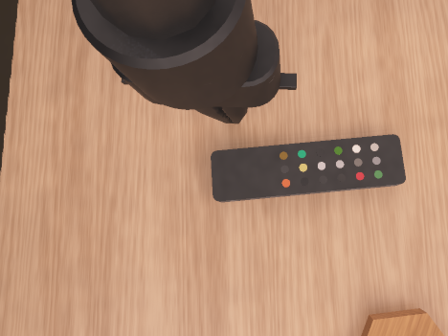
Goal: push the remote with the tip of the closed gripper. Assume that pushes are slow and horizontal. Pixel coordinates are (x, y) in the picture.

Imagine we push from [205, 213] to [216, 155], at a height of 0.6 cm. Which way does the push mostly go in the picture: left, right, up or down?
up

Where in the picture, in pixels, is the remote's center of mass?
[307, 168]

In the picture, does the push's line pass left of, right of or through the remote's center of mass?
Left of it

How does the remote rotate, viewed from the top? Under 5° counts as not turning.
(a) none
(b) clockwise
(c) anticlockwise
b
